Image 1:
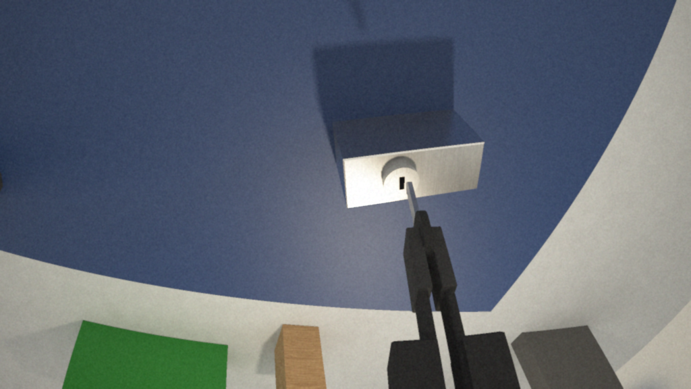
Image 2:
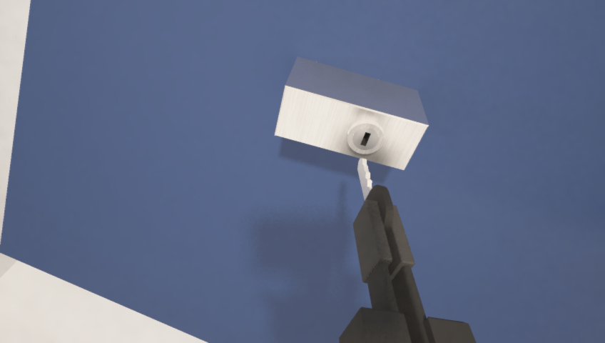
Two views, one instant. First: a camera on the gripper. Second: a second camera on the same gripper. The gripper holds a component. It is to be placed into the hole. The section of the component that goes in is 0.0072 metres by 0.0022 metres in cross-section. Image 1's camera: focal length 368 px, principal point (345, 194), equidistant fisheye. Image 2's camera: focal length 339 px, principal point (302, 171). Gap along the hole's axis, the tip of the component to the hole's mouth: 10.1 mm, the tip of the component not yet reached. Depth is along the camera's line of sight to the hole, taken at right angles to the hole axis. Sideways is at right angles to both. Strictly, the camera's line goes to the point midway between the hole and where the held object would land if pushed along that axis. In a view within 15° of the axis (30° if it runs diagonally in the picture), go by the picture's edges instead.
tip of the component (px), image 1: (408, 184)
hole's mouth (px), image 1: (401, 183)
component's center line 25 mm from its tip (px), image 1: (416, 219)
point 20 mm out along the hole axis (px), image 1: (413, 207)
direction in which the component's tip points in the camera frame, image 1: [-0.01, -0.62, 0.79]
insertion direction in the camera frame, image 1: [-0.15, -0.59, 0.80]
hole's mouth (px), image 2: (365, 139)
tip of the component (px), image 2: (361, 160)
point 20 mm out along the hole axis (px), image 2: (366, 161)
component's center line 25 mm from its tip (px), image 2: (369, 193)
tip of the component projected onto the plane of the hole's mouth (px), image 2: (361, 149)
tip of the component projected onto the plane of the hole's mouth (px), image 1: (402, 172)
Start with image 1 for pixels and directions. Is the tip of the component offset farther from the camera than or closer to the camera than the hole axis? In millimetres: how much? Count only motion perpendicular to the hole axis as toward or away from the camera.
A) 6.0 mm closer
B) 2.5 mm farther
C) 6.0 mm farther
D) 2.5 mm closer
A
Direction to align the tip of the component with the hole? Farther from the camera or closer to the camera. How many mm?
farther, 6.0 mm
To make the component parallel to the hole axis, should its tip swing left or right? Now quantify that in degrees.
left, 7.8°
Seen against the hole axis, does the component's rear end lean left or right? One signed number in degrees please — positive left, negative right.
+7.8
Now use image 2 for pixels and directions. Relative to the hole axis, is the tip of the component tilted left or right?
left
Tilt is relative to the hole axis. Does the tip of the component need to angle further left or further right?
Further right
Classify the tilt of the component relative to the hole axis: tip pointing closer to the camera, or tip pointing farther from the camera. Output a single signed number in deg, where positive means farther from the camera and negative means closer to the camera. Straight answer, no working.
-1.7
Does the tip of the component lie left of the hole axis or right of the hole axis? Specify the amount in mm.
left, 2.3 mm
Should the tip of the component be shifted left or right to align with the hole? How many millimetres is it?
right, 2.3 mm
